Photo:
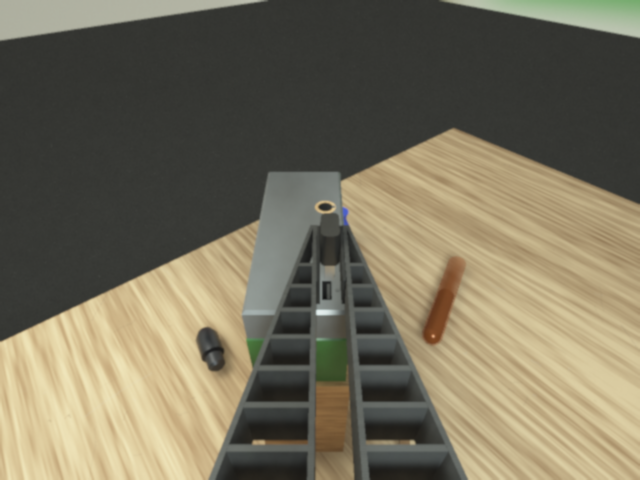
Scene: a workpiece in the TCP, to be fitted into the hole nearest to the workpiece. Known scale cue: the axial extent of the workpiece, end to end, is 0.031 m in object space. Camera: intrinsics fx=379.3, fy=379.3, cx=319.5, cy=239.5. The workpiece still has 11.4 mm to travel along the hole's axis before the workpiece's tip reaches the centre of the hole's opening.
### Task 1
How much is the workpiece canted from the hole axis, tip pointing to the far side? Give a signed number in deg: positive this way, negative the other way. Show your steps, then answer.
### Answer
If it were straight, the workpiece would be seen about 44° from end-on
It's seen about 37° from end-on
Its top leans 44 - 37 = 7° to the near side, so its tip points to the far side
So: +7
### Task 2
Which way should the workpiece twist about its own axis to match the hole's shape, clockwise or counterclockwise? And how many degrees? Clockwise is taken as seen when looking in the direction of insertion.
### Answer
0°
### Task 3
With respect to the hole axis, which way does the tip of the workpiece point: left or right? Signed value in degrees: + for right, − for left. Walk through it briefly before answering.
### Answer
Tip at (329, 269)
30 mm back along its center line: (330, 226)
If it were straight, that would be at (330, 220)
The difference has a component of 0.1 px left
At about 2.38 px/mm, that's 0.1 / 2.38 = 0.0 mm
Its top leans asin(0.0 / 30) = 0° that way
So: 0
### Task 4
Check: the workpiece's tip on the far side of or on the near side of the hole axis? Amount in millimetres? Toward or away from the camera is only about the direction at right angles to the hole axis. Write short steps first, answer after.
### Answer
Tip at (329, 269), hole at (326, 290)
Gap along the axis ≈ 11.4 mm
Pushed straight in, it lands at (328, 285)
Its miss has a component of 4.7 px to the far side
Scale that way ≈ 1.54 px/mm
Offset = 4.7 / 1.54 = 3.1 mm
So: 3.1 mm to the far side
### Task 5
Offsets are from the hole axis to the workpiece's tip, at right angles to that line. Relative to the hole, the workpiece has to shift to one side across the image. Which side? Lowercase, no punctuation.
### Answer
left
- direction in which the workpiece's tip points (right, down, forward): [0.00, 0.66, 0.75]
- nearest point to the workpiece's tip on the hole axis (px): (327, 274)
